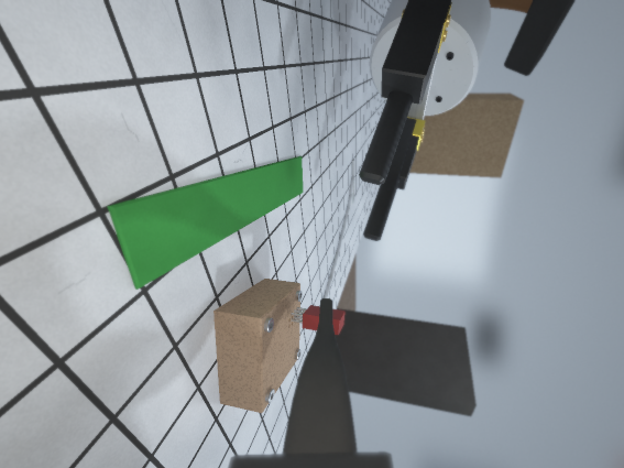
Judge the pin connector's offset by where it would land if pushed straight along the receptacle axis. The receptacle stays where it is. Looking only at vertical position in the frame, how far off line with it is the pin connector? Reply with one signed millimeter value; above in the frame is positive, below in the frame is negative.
+3.4 mm
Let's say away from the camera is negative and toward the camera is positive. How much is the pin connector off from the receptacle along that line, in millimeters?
+5.5 mm
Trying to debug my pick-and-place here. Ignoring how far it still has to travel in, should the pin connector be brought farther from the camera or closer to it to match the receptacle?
Farther
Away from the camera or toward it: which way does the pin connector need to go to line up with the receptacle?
away
